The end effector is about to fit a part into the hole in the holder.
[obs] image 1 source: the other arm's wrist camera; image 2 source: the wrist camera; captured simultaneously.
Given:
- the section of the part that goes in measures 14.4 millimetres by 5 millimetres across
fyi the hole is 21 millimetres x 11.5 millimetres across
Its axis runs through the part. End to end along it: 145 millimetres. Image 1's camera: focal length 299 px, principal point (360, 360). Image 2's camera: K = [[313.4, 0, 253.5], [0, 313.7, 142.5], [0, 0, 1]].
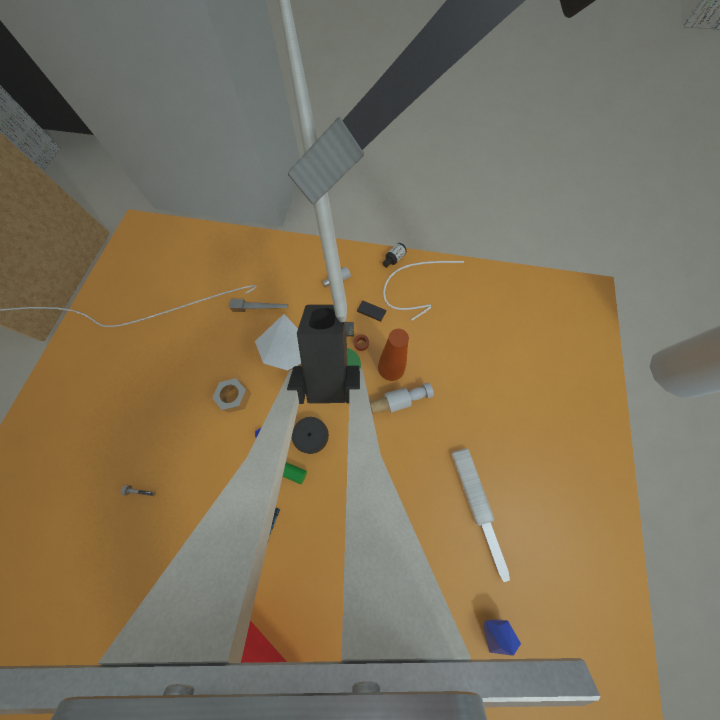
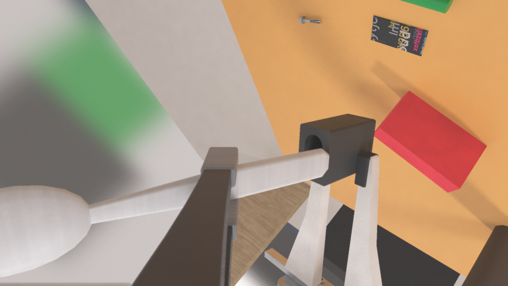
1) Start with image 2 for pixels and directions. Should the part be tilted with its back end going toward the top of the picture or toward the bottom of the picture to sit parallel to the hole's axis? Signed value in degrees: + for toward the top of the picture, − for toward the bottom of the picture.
-5
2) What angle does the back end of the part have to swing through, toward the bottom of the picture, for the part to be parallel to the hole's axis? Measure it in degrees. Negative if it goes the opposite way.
5
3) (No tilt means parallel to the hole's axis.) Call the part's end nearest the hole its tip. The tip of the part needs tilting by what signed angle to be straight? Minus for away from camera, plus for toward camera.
-6°
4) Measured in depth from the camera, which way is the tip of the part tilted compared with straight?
Toward the camera
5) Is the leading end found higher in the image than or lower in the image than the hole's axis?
lower
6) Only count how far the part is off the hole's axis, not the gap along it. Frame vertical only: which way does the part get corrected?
Toward the top
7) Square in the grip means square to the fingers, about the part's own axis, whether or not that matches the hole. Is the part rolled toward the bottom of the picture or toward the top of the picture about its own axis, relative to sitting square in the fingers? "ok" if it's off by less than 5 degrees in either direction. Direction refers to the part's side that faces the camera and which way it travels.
ok
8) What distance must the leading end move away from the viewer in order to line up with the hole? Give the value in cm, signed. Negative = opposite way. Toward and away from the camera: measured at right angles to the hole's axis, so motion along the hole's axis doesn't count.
0.75
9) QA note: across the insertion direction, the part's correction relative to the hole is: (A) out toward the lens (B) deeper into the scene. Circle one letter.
B
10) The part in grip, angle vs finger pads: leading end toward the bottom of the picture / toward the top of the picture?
down
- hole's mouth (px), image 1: (322, 318)
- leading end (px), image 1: (342, 317)
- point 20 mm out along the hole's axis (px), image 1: (318, 275)
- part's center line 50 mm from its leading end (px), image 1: (319, 193)
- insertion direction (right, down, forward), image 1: [0.01, 0.81, 0.58]
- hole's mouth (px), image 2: (312, 154)
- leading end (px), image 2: (326, 161)
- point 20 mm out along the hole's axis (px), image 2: (284, 163)
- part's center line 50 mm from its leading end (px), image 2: (236, 181)
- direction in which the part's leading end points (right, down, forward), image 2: [0.85, -0.13, 0.51]
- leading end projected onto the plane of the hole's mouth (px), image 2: (327, 161)
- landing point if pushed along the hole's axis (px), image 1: (342, 318)
